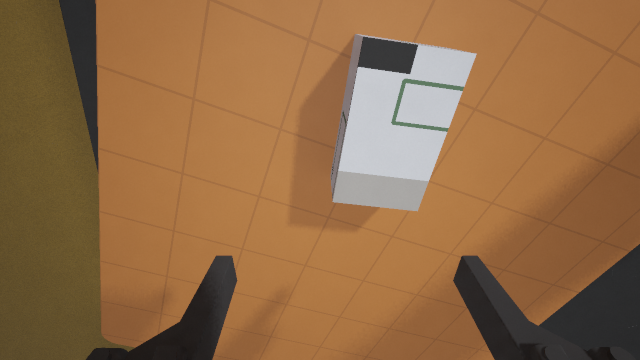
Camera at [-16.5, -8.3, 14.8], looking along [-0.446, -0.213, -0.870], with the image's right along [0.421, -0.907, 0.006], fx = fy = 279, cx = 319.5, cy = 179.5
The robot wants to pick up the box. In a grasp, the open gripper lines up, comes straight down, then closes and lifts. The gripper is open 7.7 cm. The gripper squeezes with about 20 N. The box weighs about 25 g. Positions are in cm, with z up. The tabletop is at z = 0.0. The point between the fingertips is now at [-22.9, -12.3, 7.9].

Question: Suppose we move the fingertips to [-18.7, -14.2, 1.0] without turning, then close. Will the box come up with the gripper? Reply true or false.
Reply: true

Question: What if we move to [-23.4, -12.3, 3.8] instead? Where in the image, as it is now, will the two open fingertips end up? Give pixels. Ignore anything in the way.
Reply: [253, 210] and [413, 211]

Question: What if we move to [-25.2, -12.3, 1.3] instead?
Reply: [252, 208] and [383, 208]

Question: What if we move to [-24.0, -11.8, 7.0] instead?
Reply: [219, 267] and [417, 267]

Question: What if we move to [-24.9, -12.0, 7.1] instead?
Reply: [217, 284] and [409, 284]
